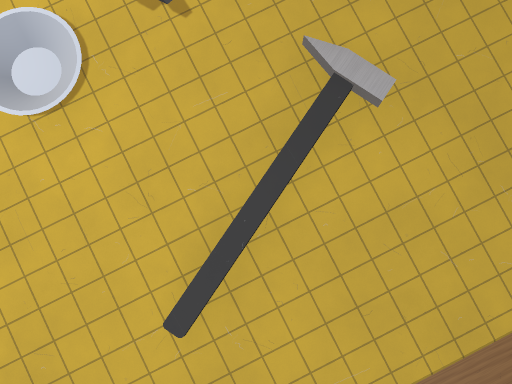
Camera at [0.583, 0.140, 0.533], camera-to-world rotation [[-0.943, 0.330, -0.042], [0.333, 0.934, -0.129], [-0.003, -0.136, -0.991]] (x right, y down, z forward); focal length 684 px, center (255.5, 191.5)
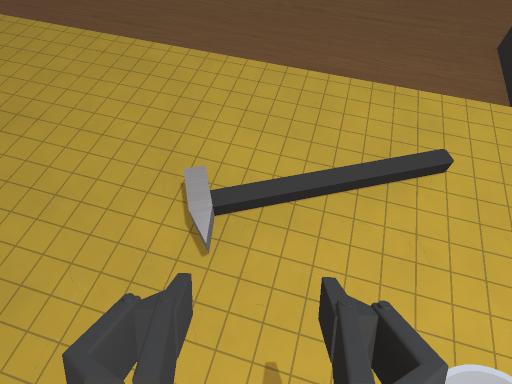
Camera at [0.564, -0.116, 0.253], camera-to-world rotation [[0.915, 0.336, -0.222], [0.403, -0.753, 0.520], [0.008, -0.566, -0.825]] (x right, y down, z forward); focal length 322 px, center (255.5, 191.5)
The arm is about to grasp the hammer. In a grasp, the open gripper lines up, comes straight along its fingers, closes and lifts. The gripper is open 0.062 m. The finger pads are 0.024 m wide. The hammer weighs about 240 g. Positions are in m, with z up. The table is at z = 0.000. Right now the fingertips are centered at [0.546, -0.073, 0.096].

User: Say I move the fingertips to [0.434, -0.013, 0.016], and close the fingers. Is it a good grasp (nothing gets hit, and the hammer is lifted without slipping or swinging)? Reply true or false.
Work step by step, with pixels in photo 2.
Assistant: Open fingertips: [128, 205] and [200, 207]
Their height above the table: 0.016 m
Way in: a finger hits the hammer at [198, 229].
Answer: false

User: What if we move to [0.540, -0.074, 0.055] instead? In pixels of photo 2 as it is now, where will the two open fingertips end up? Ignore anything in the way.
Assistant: [192, 312] and [296, 315]

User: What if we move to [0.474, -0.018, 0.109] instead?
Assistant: [129, 151] and [234, 154]

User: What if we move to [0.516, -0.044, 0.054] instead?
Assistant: [185, 253] and [279, 256]

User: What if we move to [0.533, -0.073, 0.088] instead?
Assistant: [171, 288] and [291, 292]

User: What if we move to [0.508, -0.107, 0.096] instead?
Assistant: [82, 329] and [217, 333]

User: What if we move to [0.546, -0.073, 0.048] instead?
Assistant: [204, 318] and [306, 321]

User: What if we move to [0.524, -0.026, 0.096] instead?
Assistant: [199, 202] and [306, 205]

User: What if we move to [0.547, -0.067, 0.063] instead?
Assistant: [208, 301] and [315, 304]
